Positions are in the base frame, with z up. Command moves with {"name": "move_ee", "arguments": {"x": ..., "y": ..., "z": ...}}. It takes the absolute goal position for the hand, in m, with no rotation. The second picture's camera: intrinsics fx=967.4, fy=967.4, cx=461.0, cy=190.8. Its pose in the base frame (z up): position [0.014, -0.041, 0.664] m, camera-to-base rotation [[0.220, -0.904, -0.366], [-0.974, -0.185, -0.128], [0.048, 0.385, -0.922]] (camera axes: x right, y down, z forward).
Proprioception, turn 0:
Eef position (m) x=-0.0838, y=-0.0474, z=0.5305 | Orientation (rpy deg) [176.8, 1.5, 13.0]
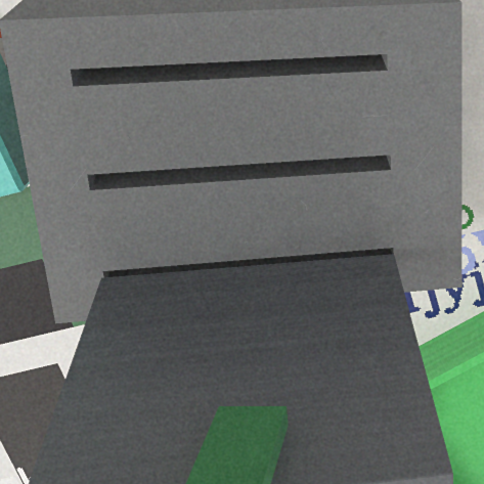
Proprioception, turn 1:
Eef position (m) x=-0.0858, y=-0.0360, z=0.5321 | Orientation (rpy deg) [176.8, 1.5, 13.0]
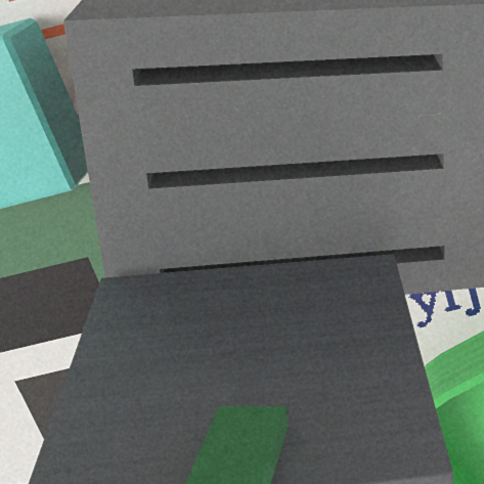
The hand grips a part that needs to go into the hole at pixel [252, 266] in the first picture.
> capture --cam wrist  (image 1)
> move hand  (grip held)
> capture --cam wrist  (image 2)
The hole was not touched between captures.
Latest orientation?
[176.8, 1.5, 13.0]

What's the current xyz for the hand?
x=-0.0858, y=-0.0360, z=0.5321
